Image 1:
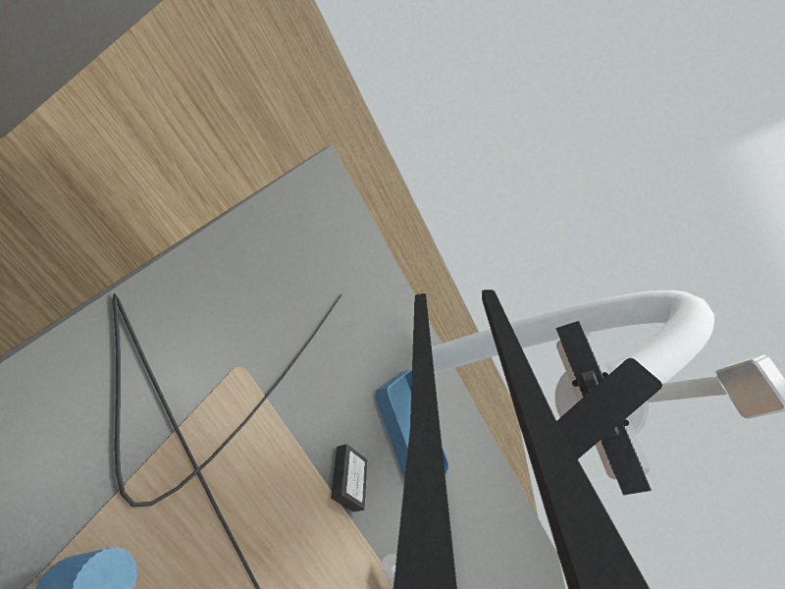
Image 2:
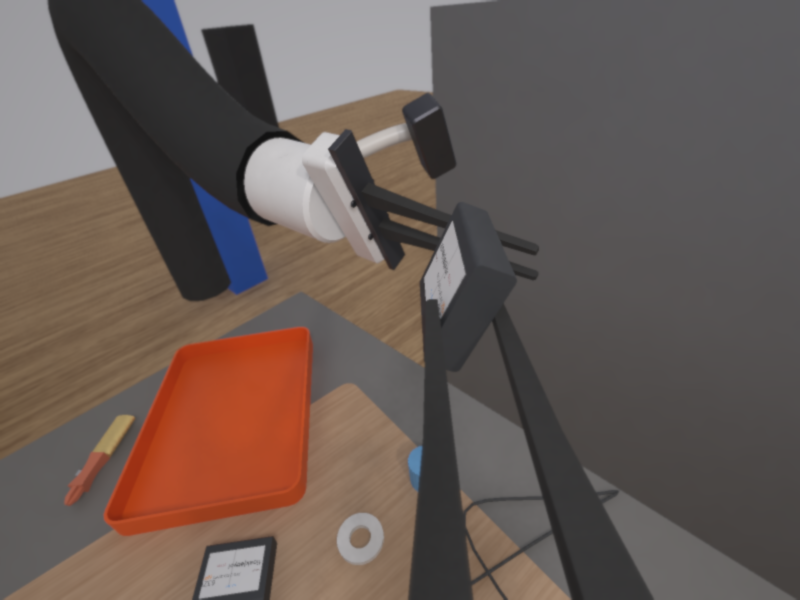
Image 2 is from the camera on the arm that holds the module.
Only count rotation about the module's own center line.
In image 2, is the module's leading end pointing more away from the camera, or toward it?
Away

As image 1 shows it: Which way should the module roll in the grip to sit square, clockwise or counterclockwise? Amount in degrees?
26 degrees clockwise

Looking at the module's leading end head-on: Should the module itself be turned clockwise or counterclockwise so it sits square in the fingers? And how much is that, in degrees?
26 degrees clockwise

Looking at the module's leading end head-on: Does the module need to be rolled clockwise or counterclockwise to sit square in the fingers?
Clockwise

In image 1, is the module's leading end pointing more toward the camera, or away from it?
Toward
